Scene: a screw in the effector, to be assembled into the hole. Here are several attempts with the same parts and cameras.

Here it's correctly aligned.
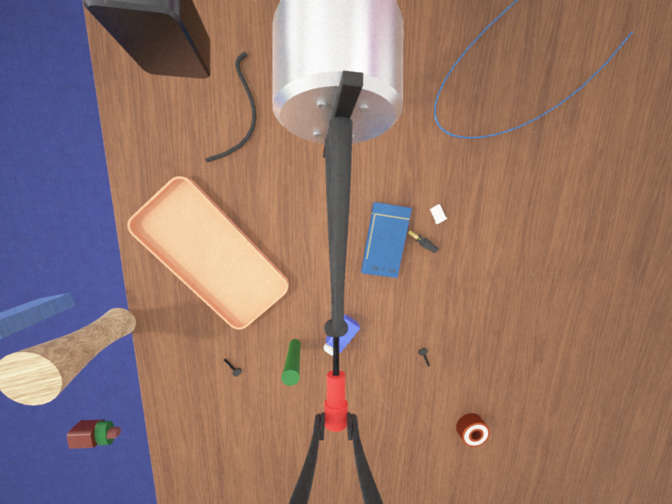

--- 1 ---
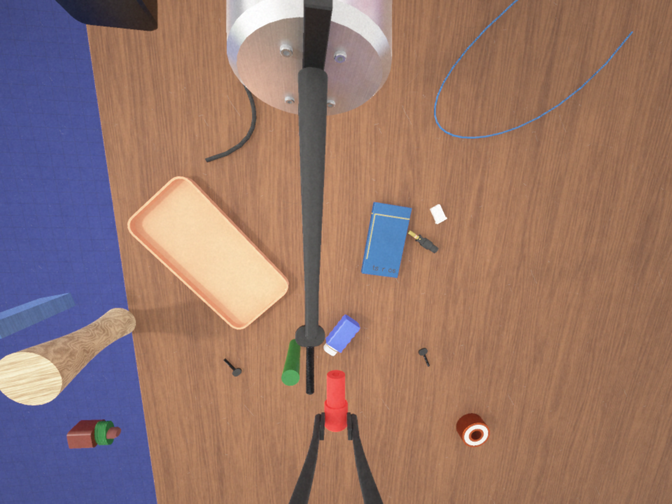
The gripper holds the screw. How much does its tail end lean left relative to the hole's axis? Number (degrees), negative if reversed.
0

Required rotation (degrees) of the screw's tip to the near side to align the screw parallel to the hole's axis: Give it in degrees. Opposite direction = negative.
0

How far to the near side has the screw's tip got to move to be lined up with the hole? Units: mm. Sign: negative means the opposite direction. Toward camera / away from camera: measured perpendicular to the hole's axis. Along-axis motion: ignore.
-27.7
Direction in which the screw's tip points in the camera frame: [0.00, 1.00, 0.01]

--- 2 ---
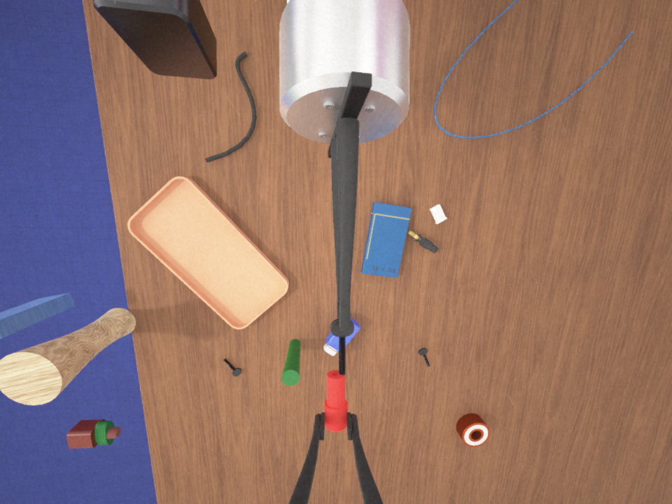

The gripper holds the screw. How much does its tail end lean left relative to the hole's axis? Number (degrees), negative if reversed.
0

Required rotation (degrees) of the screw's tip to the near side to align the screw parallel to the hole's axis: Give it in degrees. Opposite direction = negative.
0

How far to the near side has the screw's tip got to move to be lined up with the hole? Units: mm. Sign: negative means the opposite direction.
+0.6
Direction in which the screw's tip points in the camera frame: [0.00, 1.00, 0.01]

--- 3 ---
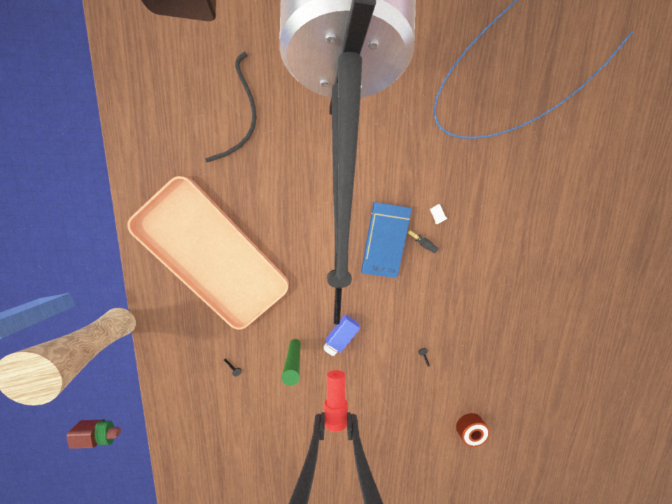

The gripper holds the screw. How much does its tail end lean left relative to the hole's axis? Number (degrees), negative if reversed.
-3

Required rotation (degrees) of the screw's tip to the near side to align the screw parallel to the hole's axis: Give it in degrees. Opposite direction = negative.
+9

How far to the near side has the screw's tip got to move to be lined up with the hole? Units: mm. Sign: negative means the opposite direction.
0.0
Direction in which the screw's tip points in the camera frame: [-0.05, 0.98, 0.18]

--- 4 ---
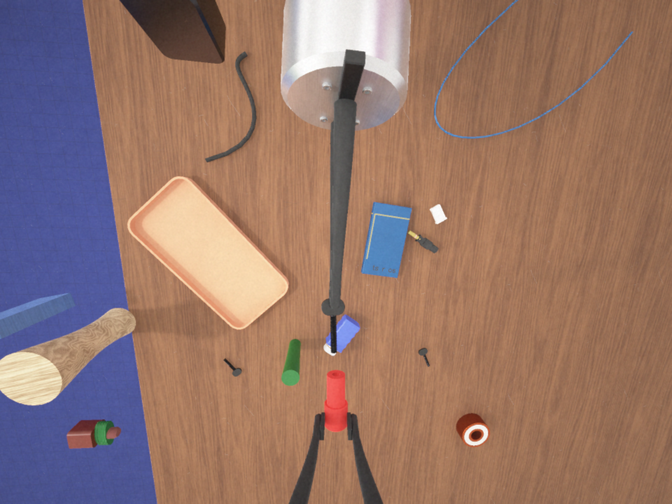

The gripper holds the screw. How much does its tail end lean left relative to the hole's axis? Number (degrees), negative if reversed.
+1

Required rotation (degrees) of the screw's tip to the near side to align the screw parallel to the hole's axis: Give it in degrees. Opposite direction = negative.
-1

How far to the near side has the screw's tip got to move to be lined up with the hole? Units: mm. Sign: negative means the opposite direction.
+3.0
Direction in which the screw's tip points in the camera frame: [0.02, 1.00, 0.00]

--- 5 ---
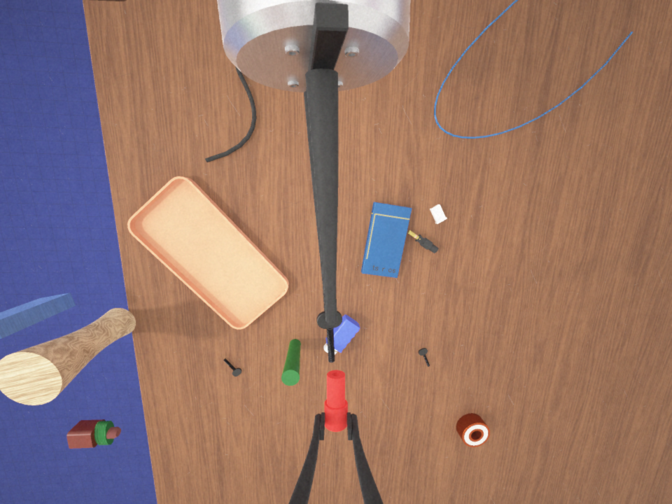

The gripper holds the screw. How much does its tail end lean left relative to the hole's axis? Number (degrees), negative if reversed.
+2

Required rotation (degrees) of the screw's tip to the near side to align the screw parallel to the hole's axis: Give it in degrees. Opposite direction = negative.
+16

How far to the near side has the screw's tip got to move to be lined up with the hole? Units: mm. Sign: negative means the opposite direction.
-0.3
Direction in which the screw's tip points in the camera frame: [0.04, 0.96, 0.28]

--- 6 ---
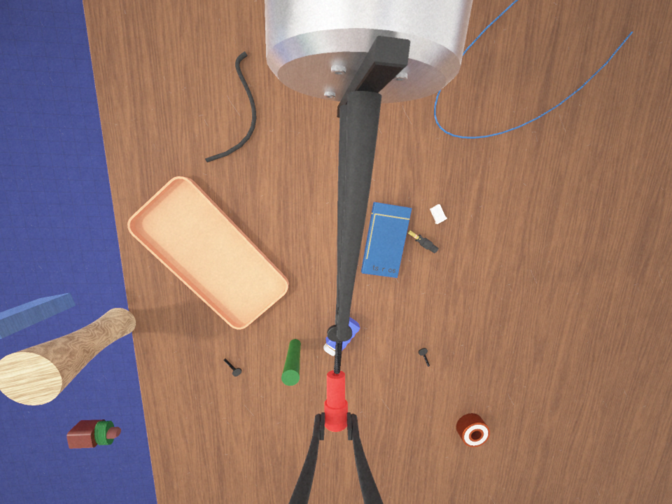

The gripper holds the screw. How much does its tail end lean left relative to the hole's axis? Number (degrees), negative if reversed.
-3

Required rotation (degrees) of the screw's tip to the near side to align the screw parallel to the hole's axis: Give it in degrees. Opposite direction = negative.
+18

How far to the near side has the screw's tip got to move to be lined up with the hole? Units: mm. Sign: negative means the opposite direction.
+1.7
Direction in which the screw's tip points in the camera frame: [-0.06, 0.94, 0.33]

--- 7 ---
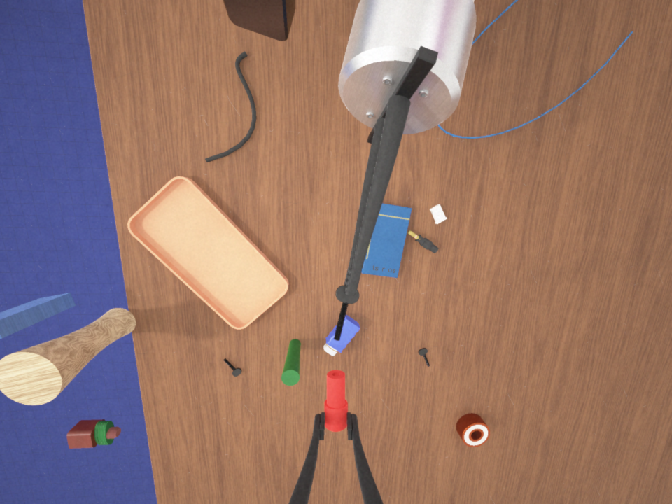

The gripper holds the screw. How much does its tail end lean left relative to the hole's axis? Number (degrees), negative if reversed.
-14

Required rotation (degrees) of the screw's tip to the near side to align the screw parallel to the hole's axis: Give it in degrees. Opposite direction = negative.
-4

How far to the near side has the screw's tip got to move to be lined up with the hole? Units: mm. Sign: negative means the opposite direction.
0.0
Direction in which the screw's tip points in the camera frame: [-0.24, 0.97, -0.05]
